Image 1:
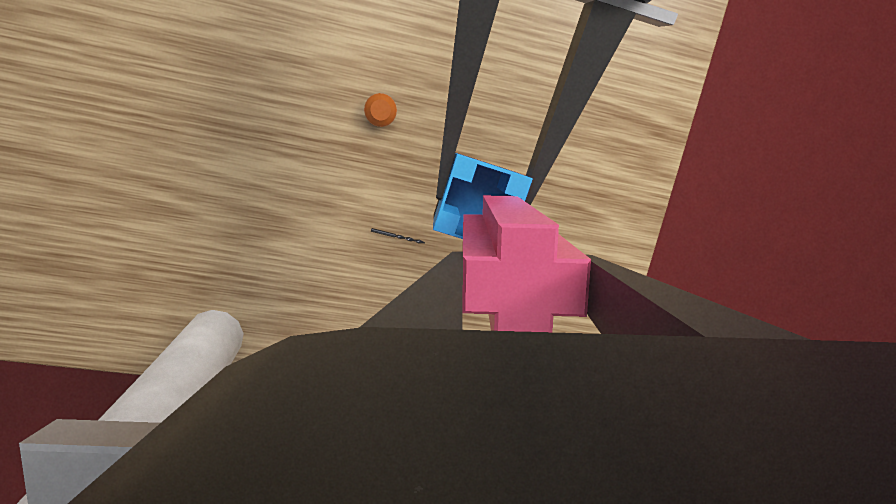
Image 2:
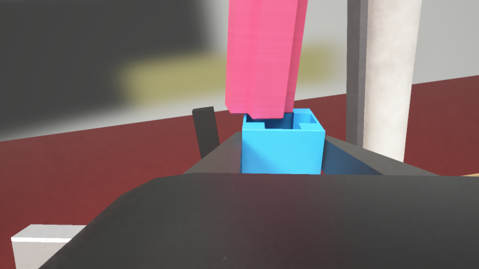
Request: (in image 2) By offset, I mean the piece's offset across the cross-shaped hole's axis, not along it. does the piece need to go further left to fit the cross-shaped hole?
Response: no
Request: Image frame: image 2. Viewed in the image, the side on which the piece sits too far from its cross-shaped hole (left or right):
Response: Left
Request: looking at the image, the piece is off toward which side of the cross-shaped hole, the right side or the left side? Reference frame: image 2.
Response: the left side
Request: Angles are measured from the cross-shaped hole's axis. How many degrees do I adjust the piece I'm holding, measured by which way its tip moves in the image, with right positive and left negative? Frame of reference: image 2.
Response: 3.7°
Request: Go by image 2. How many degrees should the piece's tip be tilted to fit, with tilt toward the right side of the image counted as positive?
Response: 3.7°
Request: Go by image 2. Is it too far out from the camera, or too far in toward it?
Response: Too far out from the camera, 11 mm.
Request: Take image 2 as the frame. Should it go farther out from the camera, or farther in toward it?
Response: Farther in toward the camera, 11 mm.
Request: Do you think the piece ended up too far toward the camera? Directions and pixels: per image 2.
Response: No
